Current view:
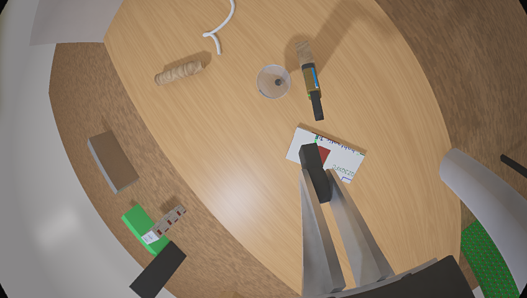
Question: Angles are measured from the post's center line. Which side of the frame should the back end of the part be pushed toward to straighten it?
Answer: Left

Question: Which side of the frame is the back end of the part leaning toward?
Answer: Right

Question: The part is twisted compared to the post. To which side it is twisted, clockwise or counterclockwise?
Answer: Clockwise

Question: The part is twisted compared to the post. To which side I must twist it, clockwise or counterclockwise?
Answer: Counterclockwise

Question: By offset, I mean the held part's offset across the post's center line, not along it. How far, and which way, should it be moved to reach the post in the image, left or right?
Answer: 13.4 mm right

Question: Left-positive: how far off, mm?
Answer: 13.4 mm
